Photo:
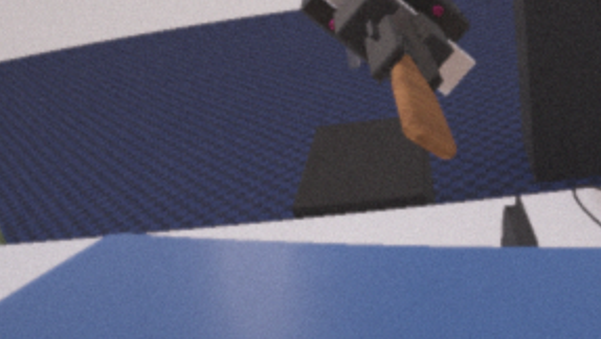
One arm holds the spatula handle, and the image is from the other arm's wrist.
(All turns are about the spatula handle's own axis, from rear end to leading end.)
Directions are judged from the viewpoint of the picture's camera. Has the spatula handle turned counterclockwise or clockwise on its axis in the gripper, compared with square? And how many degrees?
counterclockwise, 5°
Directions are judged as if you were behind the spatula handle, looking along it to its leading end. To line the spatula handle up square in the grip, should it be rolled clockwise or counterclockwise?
counterclockwise
